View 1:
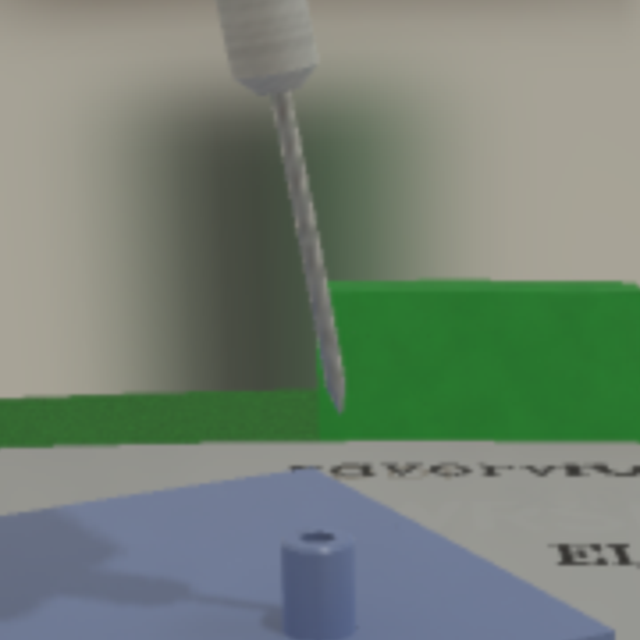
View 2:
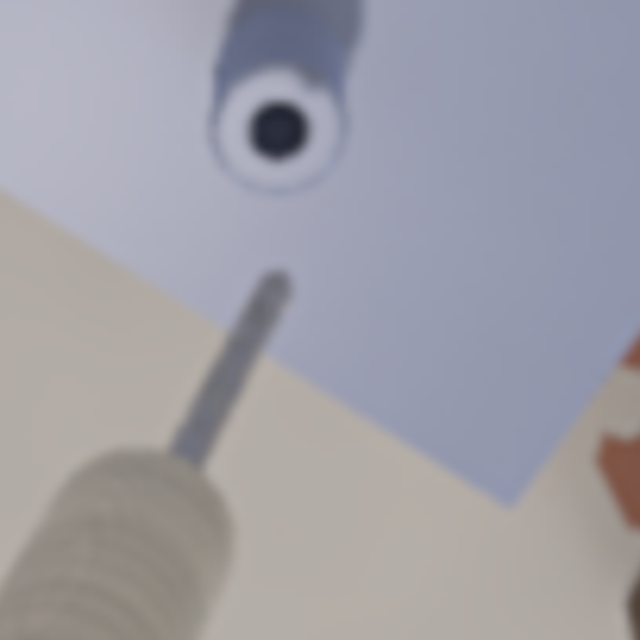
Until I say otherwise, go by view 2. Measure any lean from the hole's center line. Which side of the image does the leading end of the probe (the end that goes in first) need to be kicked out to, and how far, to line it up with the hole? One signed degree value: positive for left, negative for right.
10°
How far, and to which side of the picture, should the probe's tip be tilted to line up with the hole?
10° to the left
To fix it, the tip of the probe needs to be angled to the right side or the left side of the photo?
It needs to be angled to the left side.
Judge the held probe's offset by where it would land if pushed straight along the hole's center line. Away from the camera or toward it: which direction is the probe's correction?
Toward the camera.
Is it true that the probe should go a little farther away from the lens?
No
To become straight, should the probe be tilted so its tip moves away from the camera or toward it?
It should be tilted so its tip moves toward the camera.
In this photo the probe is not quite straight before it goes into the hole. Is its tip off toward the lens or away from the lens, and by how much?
Away from the lens, 4°
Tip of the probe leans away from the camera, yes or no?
Yes
